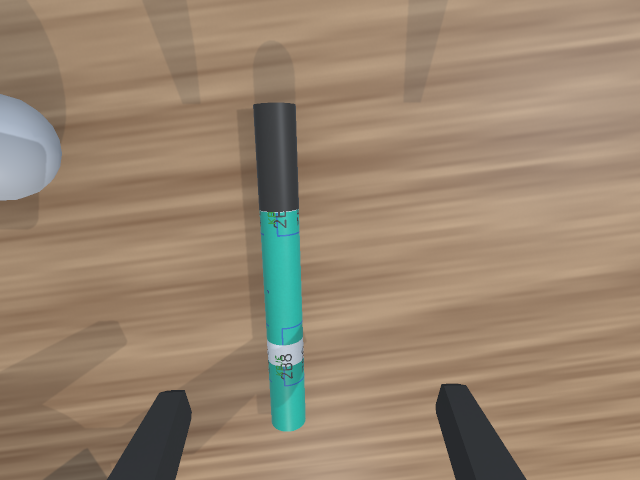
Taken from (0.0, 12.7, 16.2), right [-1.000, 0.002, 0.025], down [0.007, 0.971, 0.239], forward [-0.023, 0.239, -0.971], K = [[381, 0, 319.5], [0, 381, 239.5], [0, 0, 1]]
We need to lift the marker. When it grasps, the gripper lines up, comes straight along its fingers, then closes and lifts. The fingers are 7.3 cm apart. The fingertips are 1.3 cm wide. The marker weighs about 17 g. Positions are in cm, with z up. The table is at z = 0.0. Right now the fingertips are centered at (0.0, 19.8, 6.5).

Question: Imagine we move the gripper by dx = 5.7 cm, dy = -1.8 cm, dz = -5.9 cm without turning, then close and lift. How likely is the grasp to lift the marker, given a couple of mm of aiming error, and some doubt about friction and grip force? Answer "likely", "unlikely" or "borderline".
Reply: unlikely
